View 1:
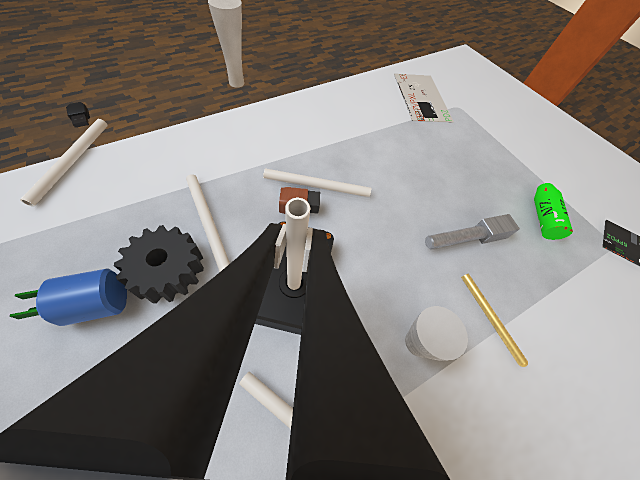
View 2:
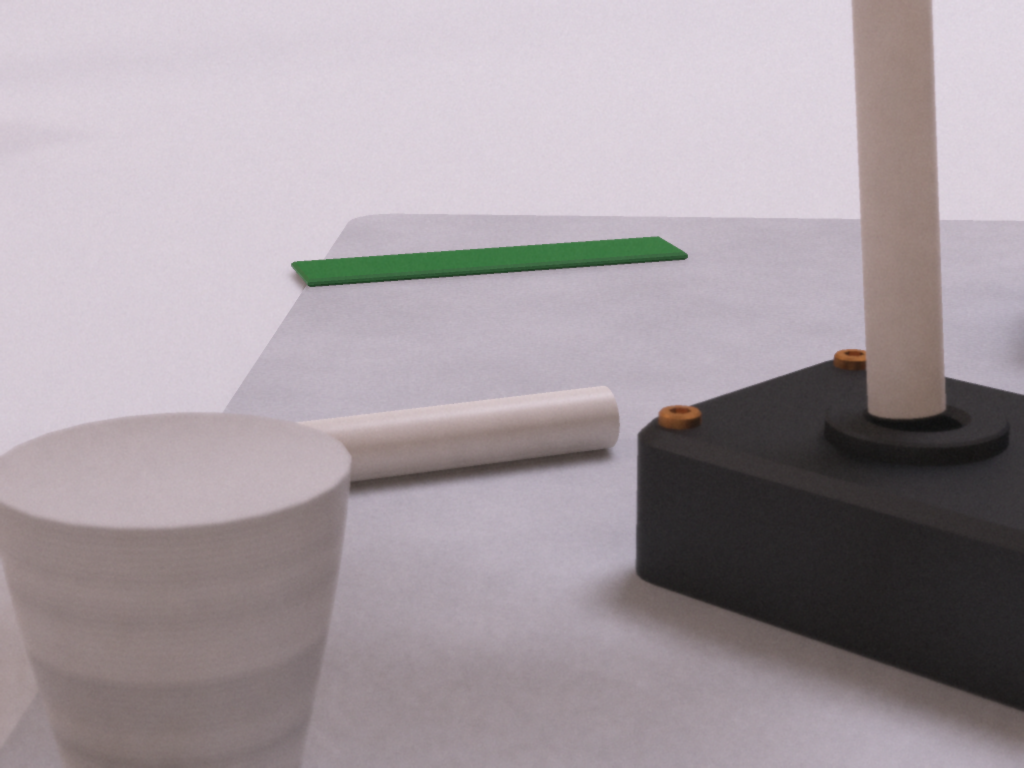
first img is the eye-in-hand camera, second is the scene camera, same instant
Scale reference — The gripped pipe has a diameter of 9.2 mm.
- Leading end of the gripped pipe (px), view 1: (294, 283)
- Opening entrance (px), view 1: (294, 281)
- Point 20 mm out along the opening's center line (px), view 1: (295, 270)
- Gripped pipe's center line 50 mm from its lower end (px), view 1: (295, 257)
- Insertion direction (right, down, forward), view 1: [-0.11, 0.50, 0.86]
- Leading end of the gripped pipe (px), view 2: (906, 409)
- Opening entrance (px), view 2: (916, 416)
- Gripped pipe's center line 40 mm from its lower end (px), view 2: (894, 76)
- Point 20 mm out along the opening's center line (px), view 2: (925, 253)
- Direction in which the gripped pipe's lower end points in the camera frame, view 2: [0.08, 0.97, 0.22]
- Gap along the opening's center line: 0.001 m
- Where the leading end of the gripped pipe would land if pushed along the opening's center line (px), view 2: (906, 413)
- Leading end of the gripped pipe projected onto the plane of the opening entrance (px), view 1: (294, 283)
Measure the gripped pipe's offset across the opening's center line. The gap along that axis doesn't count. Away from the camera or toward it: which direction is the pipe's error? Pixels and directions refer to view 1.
Toward the camera.
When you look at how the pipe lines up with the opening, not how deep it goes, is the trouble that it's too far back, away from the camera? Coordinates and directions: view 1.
No
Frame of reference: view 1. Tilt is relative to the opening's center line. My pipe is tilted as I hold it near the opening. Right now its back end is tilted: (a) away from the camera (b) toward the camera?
b
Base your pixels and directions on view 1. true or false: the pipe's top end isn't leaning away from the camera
true
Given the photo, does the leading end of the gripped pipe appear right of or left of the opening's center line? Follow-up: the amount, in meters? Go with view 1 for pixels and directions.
0.000 m
